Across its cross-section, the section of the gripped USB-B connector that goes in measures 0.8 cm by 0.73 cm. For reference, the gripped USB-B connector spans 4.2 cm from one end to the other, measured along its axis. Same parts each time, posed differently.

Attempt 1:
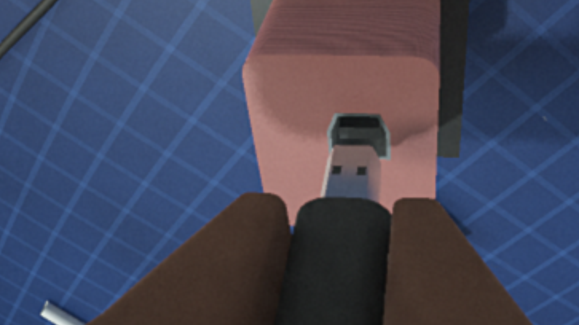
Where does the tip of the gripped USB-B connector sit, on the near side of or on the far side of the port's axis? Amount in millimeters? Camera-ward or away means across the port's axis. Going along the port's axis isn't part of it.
0.0 mm
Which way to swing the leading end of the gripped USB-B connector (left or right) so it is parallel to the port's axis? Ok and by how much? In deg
0°
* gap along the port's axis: 6.4 mm

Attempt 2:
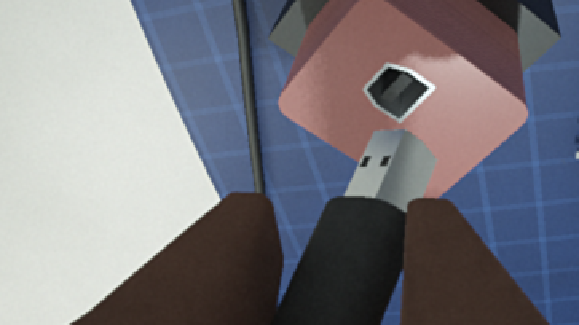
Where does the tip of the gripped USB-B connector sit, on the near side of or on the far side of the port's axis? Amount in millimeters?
near side, 3.9 mm
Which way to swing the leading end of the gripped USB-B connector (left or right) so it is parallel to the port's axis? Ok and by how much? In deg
left, 14°
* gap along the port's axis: 18.9 mm

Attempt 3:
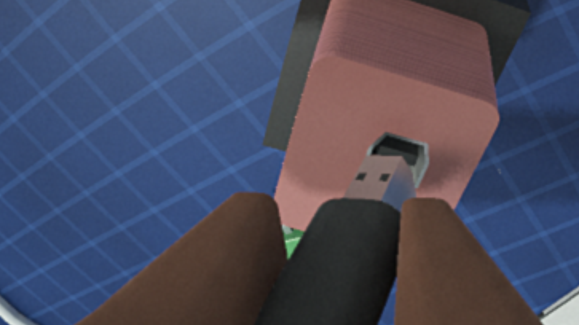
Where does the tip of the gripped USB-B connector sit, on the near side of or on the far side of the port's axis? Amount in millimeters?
near side, 1.6 mm
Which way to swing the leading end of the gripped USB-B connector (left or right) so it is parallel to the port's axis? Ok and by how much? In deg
left, 14°
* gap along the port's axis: 5.9 mm

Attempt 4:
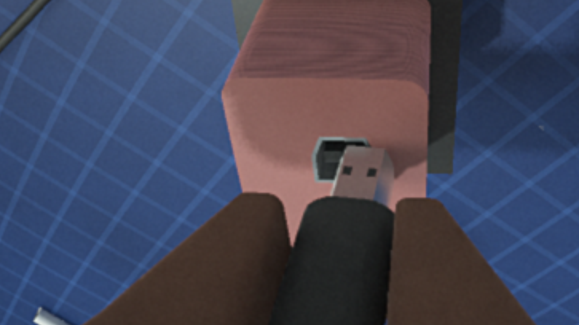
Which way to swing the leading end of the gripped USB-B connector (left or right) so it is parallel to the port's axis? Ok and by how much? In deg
left, 5°
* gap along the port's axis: 0.5 mm

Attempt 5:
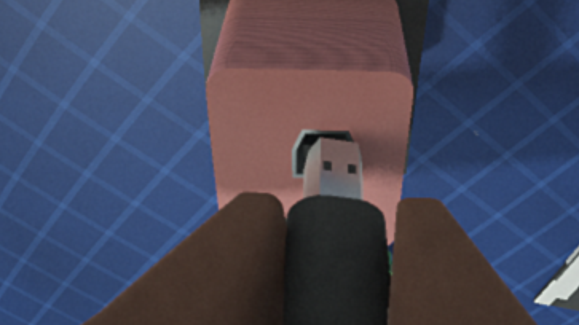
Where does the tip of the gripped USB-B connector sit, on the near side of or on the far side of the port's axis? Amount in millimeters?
near side, 0.7 mm
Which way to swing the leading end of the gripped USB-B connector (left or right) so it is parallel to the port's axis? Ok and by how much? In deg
0°
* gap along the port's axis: 1.4 mm

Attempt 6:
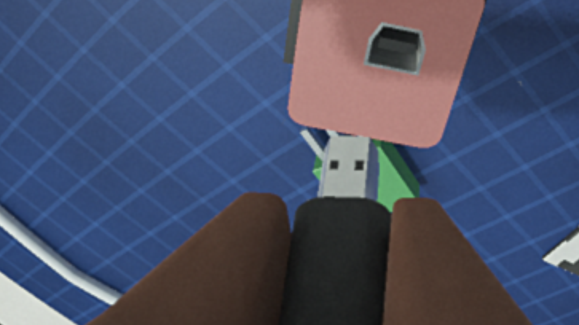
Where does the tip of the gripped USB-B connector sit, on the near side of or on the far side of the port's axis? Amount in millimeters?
far side, 3.9 mm
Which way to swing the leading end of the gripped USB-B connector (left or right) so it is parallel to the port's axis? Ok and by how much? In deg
right, 2°
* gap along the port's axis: 23.5 mm

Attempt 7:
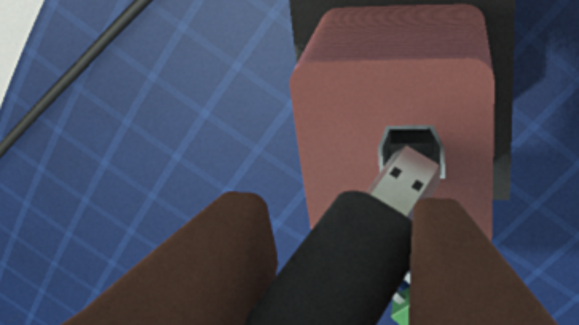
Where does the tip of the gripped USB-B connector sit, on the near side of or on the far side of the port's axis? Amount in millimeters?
far side, 1.3 mm
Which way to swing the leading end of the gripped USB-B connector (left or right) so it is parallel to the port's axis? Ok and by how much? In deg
left, 22°
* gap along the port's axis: 2.7 mm

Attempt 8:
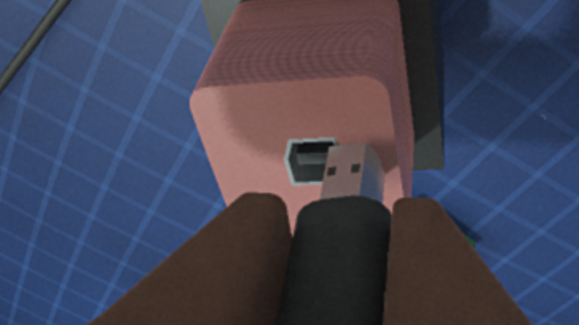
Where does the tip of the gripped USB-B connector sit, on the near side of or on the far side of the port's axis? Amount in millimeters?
near side, 1.7 mm
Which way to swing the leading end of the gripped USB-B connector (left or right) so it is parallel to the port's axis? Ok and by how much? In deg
0°
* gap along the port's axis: 0.2 mm
